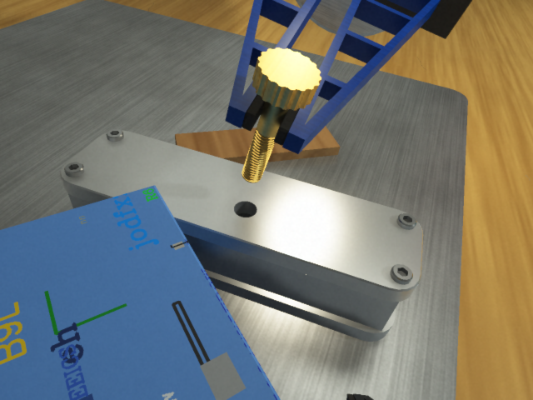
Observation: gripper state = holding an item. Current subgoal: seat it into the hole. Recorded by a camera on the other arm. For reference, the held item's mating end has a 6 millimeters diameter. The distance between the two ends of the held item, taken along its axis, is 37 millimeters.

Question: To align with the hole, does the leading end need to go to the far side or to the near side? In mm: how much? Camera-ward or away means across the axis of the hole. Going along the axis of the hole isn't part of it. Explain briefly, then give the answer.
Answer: Leading end at (251, 175), hole at (245, 209)
Gap along the axis ≈ 9.6 mm
Pushed straight in, it lands at (249, 199)
Its miss has a component of 10.0 px to the far side
Scale that way ≈ 2.28 px/mm
Offset = 10.0 / 2.28 = 4.4 mm
Answer: Near side, 4.4 mm
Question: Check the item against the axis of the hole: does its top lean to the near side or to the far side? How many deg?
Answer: Near side, 10°
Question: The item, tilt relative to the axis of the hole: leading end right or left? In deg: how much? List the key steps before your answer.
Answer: Leading end at (251, 175)
30 mm back along its center line: (280, 94)
If it were straight, that would be at (259, 78)
The difference has a component of 21.7 px right
At about 4.27 px/mm, that's 21.7 / 4.27 = 5.1 mm
Its top leans asin(5.1 / 30) = 10° that way, so its leading end points left
Answer: Left, 10°
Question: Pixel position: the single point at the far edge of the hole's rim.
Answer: (246, 201)
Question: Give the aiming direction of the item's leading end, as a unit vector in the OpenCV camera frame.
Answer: [-0.25, 0.57, 0.78]
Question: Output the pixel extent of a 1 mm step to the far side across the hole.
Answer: 2.3
